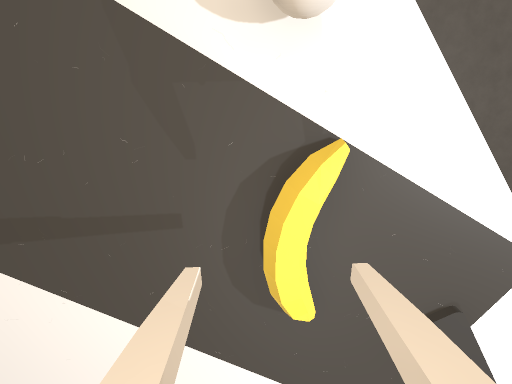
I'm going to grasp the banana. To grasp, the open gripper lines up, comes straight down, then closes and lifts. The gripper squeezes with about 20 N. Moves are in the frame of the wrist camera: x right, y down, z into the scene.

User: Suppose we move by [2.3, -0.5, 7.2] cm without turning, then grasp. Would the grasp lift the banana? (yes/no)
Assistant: yes
